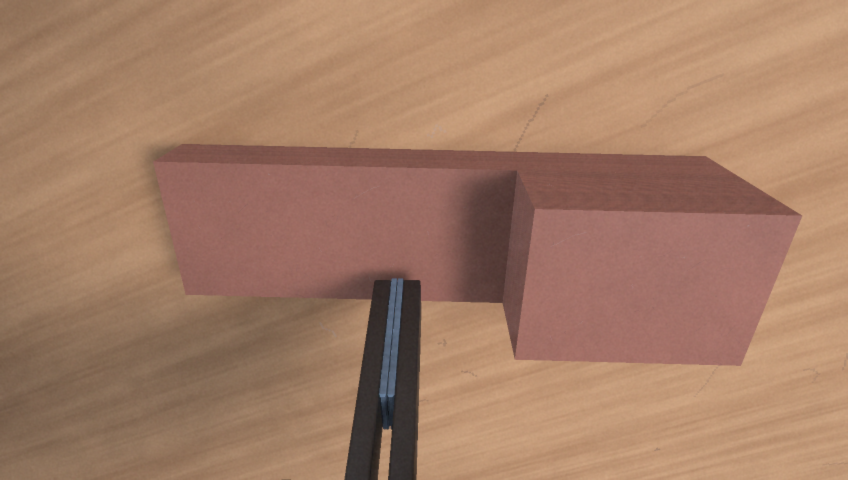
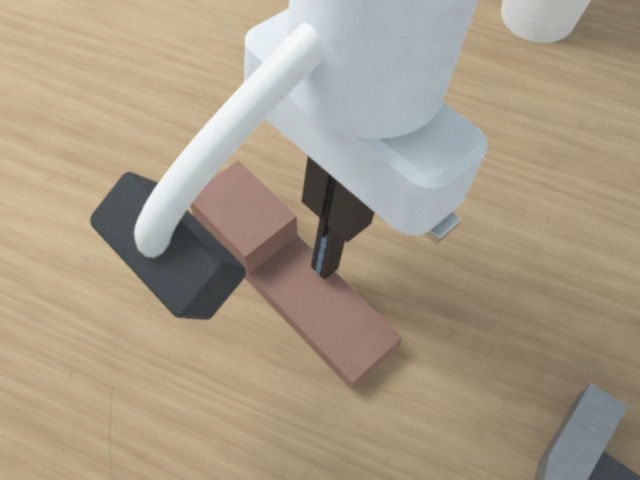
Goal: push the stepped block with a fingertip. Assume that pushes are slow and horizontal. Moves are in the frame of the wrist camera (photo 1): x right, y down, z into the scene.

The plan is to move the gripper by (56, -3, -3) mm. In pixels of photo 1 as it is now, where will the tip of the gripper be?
(612, 285)

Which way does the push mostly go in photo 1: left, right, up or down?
right

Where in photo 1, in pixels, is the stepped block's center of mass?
(502, 240)

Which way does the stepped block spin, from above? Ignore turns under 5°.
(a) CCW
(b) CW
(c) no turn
a

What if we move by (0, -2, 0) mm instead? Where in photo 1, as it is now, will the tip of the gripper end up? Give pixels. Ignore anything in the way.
(398, 286)

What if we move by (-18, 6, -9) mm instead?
(325, 322)
